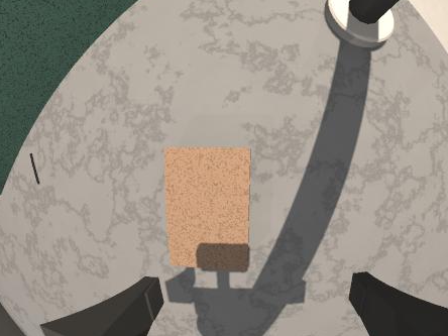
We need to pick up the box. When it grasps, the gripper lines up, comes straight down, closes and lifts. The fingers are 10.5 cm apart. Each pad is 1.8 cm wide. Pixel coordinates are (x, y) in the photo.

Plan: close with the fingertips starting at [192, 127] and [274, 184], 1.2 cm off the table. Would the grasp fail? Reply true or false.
true
